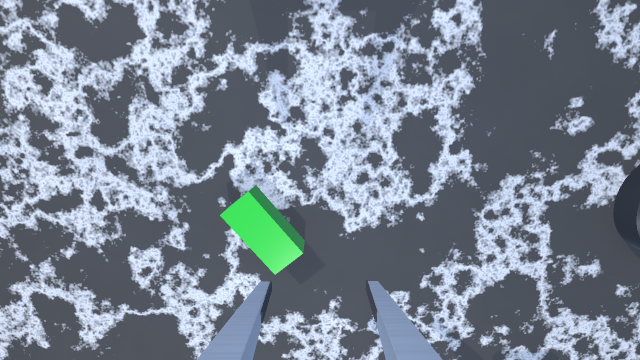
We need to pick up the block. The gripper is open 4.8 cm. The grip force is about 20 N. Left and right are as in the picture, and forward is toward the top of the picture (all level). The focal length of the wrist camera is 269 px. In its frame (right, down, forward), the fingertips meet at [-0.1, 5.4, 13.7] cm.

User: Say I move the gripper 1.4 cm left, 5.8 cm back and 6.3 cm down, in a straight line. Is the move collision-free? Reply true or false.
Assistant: true

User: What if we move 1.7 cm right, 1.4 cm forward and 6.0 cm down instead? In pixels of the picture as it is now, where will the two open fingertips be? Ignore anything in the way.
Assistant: [308, 219] and [374, 219]

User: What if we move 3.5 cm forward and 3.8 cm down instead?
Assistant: [280, 199] and [357, 198]
